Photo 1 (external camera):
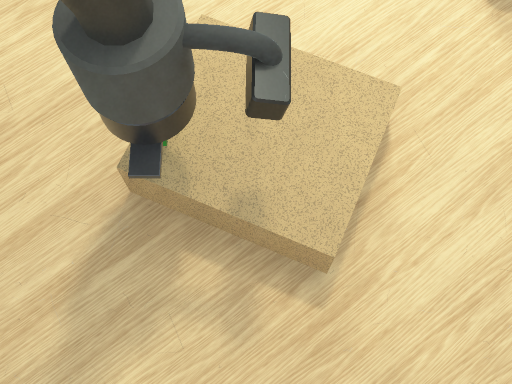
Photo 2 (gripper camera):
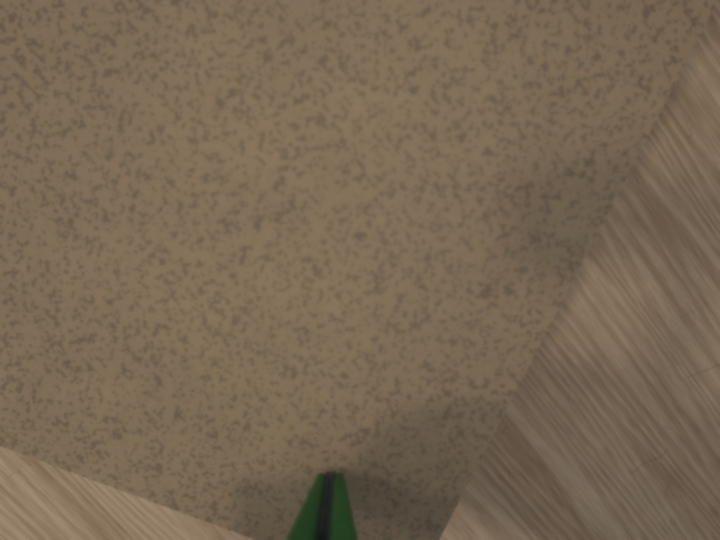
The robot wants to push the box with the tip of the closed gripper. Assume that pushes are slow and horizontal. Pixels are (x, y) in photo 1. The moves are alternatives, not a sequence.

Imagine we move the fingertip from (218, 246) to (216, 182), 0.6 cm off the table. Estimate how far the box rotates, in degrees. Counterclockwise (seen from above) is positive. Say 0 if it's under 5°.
-14

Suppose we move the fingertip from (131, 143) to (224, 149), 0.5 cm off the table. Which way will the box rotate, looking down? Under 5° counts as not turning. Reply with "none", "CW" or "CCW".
none

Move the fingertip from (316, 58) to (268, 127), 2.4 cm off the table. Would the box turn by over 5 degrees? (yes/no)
no

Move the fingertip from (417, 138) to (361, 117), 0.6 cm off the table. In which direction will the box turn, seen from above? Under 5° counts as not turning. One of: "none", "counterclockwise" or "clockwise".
counterclockwise

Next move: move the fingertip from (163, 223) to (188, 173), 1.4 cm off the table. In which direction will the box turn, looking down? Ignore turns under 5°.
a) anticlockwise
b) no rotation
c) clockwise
c

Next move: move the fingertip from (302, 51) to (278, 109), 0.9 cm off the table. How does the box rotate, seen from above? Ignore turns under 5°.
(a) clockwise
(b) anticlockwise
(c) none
c

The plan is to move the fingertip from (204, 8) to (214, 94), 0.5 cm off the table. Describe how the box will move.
It slides, and turns counterclockwise by about 10° (seen from above).

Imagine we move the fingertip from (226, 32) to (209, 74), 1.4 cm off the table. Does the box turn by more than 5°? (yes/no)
yes

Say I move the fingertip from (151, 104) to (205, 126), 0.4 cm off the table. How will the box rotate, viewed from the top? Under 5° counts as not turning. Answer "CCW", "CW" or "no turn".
no turn

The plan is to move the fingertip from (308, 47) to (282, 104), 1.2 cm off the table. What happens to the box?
It slides along with almost no turn.
